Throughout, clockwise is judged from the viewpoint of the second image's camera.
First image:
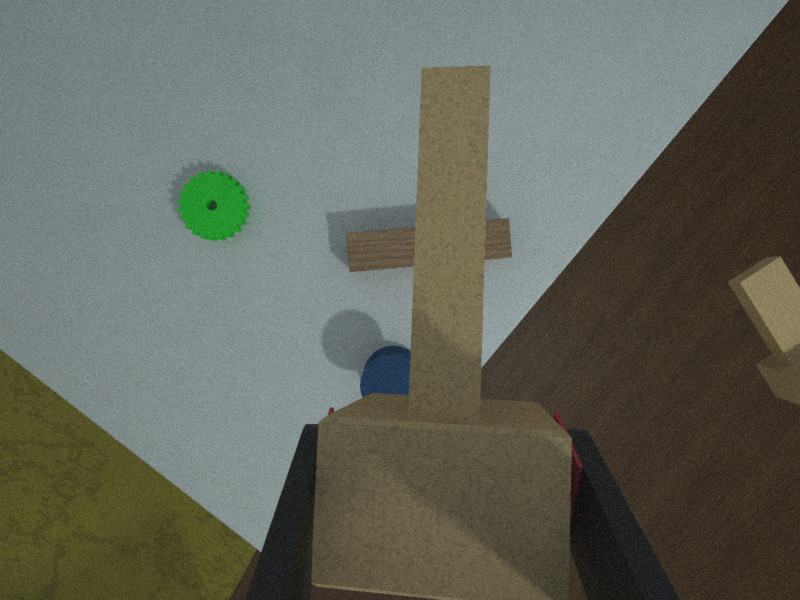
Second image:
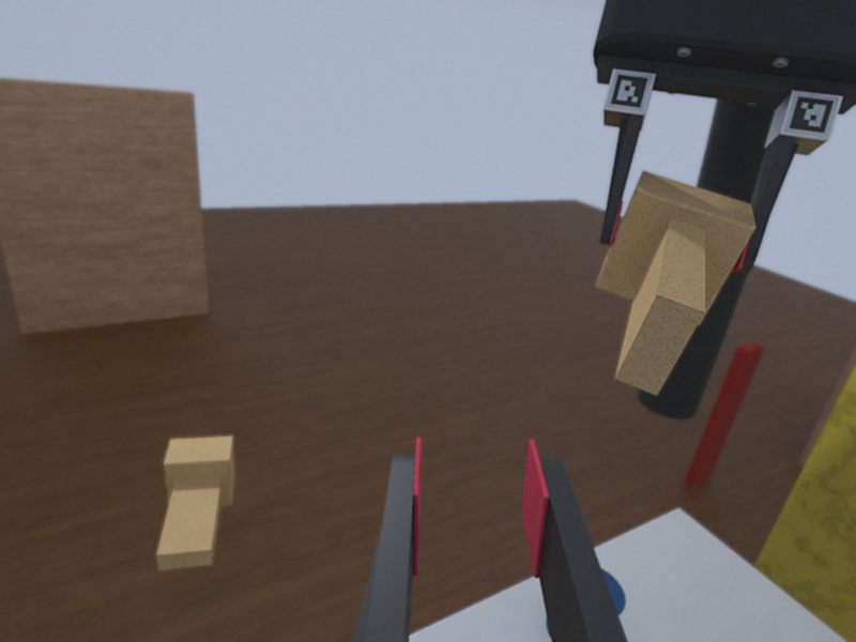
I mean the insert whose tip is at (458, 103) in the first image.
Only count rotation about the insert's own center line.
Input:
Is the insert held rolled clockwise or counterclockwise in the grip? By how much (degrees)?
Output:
clockwise, 8°
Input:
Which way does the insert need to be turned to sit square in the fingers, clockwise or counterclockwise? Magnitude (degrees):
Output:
counterclockwise, 8°
